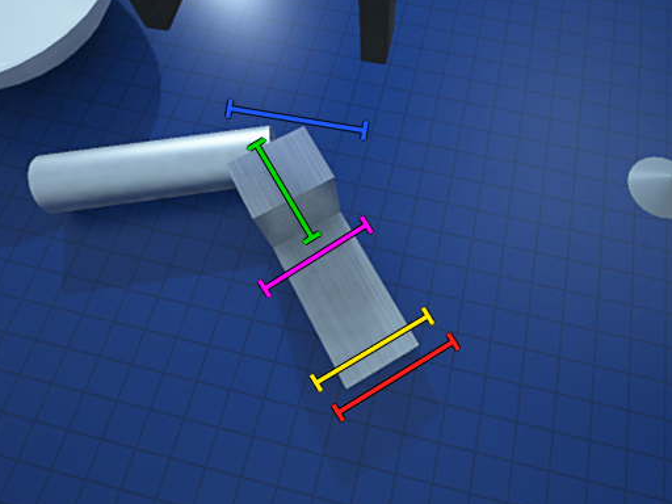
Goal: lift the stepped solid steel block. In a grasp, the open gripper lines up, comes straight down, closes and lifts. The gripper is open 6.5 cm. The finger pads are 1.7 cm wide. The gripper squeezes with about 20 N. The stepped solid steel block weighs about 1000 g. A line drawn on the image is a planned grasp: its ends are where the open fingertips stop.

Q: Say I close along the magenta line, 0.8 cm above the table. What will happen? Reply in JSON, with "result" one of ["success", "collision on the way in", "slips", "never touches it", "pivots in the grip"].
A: {"result": "success"}
